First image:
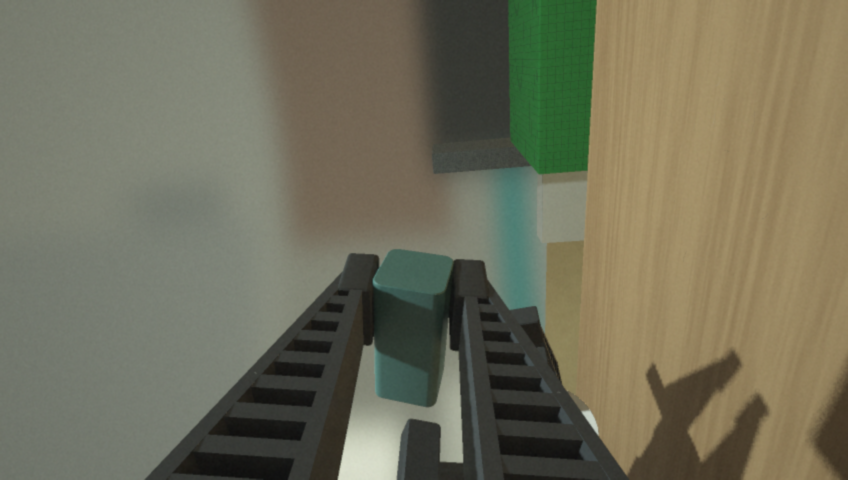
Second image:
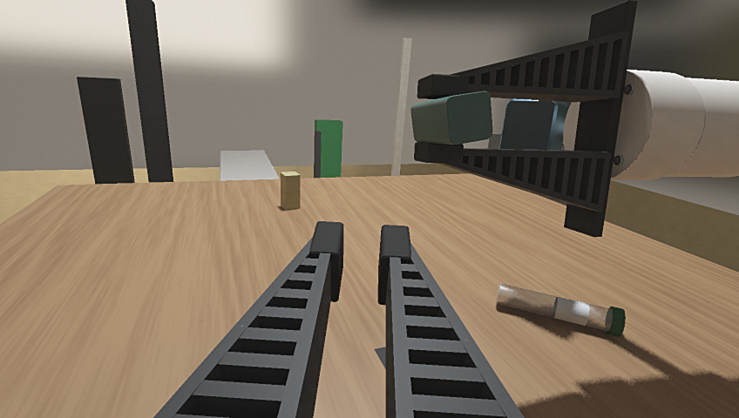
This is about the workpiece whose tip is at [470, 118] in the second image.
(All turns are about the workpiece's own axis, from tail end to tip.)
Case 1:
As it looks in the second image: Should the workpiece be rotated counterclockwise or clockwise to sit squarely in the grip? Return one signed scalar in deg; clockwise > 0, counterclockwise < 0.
10.2
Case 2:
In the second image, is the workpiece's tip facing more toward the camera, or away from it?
Toward
